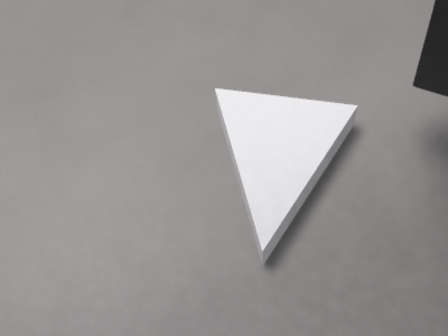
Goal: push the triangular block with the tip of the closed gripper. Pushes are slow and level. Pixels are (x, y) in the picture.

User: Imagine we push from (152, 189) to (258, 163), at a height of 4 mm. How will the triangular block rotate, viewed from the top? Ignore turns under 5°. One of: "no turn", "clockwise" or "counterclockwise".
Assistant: no turn

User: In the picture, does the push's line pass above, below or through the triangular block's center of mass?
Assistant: Through it

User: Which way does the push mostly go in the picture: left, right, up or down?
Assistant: right
